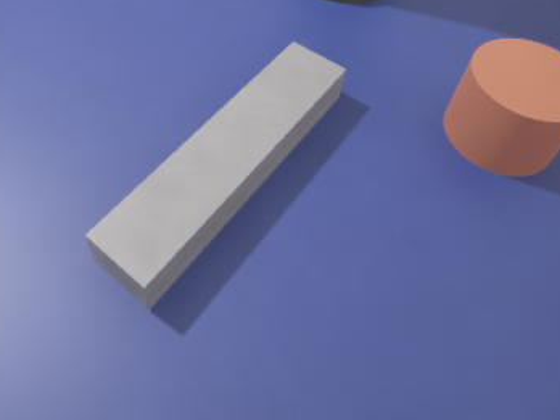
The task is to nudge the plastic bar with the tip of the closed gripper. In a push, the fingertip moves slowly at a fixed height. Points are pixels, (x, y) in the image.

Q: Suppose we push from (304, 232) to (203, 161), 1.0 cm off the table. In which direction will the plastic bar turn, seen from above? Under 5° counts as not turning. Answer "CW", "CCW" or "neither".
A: CW
